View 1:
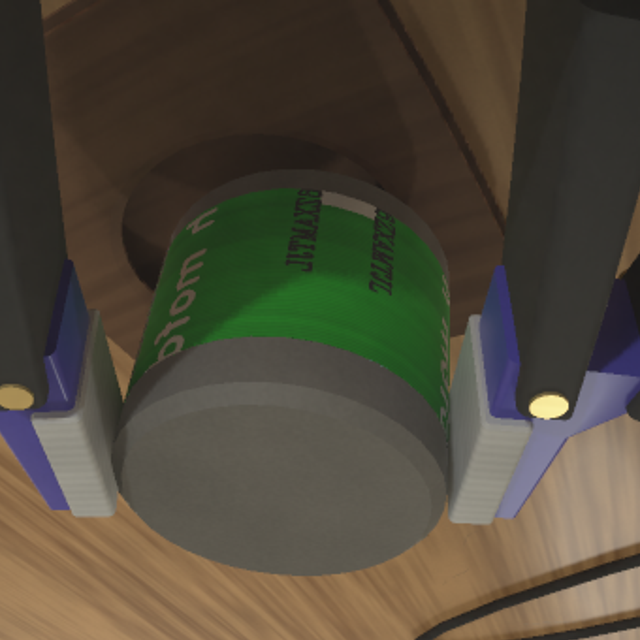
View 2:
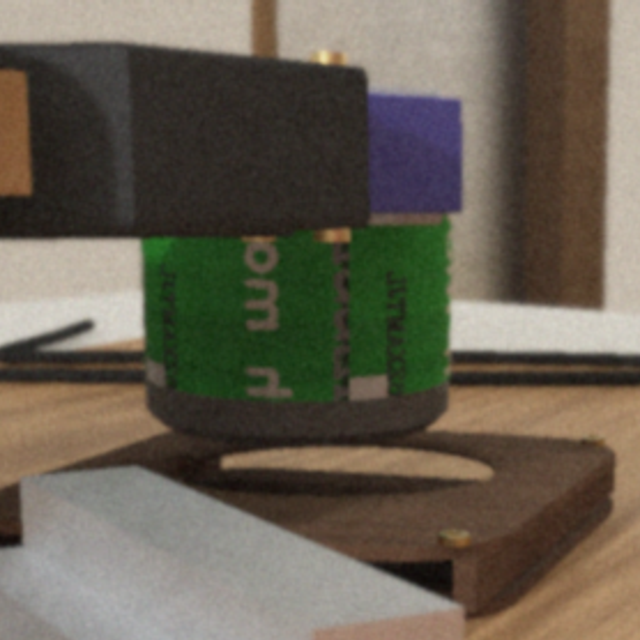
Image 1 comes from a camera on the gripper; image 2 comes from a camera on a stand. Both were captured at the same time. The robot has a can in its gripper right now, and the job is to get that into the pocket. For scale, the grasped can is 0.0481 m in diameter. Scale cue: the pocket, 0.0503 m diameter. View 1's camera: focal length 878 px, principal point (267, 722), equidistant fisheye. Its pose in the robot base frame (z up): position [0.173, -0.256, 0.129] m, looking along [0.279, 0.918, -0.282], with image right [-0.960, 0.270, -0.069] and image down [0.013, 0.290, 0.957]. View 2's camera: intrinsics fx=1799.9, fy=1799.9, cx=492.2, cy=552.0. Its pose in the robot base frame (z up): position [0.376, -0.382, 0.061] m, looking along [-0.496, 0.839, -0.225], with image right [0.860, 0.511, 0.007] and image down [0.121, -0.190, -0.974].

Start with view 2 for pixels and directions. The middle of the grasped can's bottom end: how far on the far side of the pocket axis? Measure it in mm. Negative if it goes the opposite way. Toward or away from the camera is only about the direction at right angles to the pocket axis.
6.1

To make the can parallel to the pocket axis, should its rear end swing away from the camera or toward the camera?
away
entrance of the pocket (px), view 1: (261, 248)
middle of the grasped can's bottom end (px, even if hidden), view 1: (307, 272)
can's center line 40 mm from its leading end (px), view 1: (281, 455)
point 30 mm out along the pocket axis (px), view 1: (248, 374)
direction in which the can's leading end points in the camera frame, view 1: [0.12, -0.94, 0.31]
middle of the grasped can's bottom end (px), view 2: (298, 416)
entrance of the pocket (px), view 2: (336, 463)
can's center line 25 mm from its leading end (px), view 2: (297, 259)
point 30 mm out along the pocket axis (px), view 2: (333, 272)
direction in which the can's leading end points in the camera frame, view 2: [-0.02, 0.96, 0.28]
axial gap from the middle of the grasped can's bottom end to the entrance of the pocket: 6.6 mm
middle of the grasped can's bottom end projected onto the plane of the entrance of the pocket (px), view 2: (299, 457)
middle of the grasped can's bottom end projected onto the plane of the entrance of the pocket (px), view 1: (309, 247)

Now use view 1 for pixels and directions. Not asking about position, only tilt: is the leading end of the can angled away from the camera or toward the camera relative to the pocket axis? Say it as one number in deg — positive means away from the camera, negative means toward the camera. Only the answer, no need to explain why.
1
